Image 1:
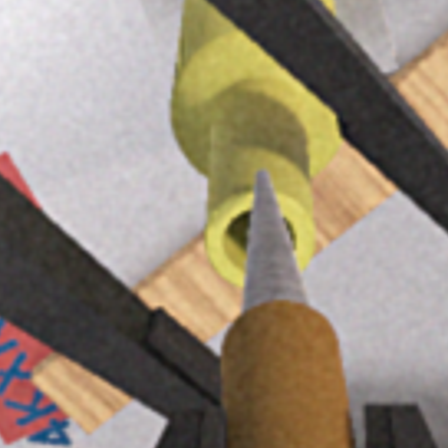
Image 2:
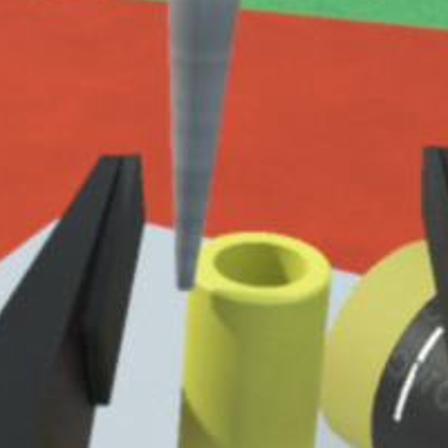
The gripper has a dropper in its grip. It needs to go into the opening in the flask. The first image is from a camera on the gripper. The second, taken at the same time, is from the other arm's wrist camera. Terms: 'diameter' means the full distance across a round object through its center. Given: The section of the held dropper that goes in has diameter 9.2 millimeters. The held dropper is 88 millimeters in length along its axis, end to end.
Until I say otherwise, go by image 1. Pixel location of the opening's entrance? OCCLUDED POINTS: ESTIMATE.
[259, 242]

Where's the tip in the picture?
[262, 175]

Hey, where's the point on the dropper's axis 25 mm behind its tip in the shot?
[271, 263]

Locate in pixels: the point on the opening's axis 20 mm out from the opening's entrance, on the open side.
[259, 310]

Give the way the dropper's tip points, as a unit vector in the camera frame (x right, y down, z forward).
[-0.08, -0.44, 0.90]

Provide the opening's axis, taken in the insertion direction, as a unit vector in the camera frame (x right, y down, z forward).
[-0.04, -0.41, 0.91]

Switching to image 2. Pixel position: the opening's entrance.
[260, 263]

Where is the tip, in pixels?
[185, 287]

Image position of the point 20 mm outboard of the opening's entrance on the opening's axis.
[275, 80]

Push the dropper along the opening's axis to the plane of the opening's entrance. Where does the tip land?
[185, 289]

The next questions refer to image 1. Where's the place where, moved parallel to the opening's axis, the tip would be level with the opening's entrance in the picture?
[262, 175]

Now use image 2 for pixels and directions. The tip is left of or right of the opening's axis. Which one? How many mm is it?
Left, 7.4 mm

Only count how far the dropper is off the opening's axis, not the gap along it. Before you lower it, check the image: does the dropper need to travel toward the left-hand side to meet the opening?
No

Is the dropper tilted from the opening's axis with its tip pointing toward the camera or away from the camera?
Toward

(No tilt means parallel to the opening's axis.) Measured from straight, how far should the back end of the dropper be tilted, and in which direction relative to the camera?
3°, toward the camera

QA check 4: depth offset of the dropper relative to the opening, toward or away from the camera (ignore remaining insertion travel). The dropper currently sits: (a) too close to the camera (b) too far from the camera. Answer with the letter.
a

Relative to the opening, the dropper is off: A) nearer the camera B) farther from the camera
A
